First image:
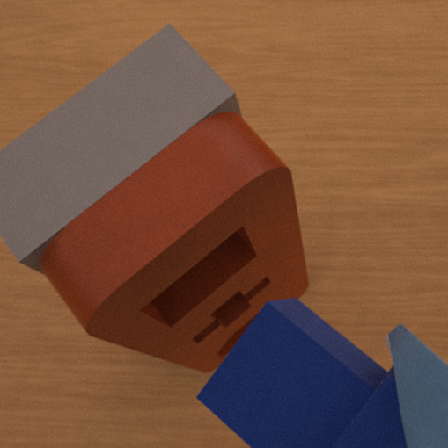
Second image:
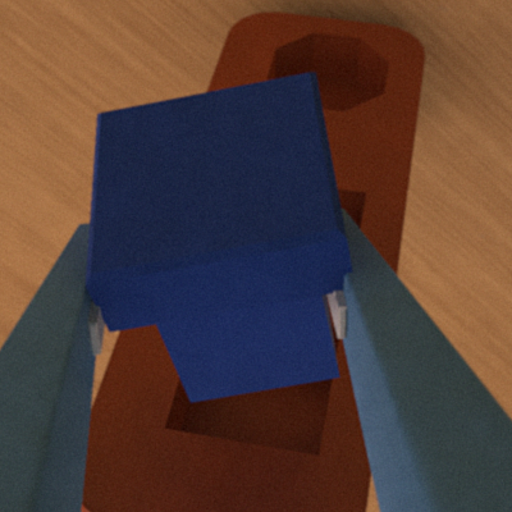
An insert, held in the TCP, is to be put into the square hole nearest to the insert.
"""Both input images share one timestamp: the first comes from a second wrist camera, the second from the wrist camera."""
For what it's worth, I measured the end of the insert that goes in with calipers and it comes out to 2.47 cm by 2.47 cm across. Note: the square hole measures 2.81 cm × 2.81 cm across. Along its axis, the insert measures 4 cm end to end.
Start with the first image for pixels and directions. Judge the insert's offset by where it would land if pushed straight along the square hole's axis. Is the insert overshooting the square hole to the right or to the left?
left
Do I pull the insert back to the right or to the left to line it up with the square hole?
right
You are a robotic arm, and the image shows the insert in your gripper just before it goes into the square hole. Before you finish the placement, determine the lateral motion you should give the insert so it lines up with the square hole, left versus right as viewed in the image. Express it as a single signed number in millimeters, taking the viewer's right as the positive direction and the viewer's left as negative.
+1.1 mm
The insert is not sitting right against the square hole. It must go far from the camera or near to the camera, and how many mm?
Far from the camera, by 2.2 mm.
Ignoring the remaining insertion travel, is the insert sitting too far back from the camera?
No.
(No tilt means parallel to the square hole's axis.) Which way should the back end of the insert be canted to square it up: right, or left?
It should be canted left.
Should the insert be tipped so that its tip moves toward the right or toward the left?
Its tip should move toward the right.
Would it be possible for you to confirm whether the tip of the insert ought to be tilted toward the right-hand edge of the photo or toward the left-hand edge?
It ought to be tilted toward the right-hand edge.
